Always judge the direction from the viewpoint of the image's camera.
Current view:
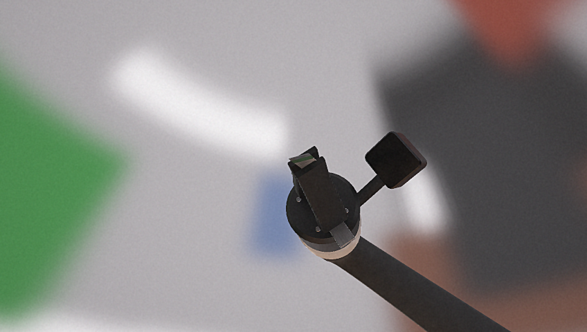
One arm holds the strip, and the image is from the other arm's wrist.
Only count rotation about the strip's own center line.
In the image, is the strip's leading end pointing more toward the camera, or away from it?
toward

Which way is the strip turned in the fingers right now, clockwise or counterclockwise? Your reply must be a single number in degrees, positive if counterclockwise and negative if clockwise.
-24
